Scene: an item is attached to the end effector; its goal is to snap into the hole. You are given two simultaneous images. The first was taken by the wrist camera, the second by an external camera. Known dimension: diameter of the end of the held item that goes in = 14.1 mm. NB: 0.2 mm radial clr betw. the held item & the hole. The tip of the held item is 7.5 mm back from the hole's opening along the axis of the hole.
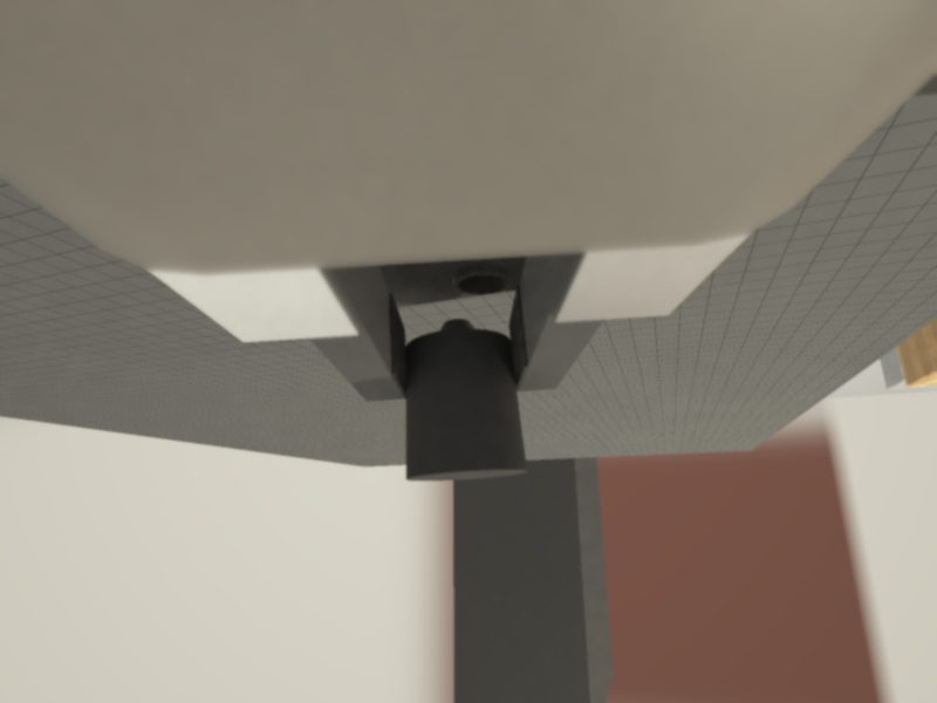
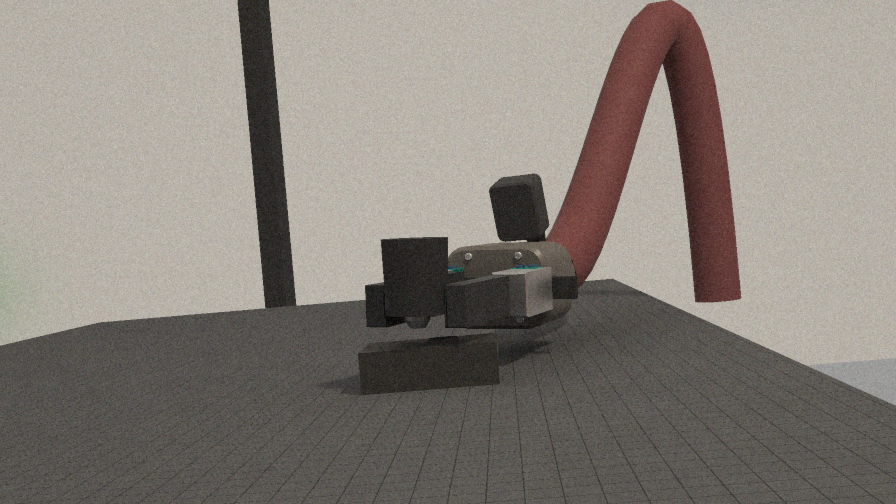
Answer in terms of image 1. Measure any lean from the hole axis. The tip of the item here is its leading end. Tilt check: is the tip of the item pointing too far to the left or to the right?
left

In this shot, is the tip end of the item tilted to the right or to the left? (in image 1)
It's tilted to the left.

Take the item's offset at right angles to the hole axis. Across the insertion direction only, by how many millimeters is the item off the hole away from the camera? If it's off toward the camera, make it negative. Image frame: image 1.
+13.4 mm

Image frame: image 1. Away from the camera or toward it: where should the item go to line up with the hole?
Toward it

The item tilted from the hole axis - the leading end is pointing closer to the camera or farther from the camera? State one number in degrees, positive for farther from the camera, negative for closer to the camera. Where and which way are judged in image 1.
0

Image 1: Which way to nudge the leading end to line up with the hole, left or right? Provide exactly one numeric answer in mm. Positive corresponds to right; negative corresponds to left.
8.1

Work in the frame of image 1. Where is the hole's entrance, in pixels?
(482, 284)

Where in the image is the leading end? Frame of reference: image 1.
(456, 323)

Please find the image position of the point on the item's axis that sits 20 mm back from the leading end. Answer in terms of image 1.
(460, 383)

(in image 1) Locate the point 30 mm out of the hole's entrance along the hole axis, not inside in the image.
(484, 381)

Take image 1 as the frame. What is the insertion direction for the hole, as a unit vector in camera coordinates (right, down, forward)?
[-0.01, -0.96, 0.28]

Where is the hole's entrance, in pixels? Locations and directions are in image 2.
(442, 337)

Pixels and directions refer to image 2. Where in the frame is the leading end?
(417, 327)

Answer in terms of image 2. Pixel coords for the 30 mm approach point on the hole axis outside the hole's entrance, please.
(437, 283)

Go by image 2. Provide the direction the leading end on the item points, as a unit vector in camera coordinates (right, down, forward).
[0.04, 1.00, 0.04]

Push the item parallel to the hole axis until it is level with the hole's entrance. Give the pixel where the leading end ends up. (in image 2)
(419, 341)

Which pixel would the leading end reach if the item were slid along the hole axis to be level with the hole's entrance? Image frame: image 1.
(456, 301)
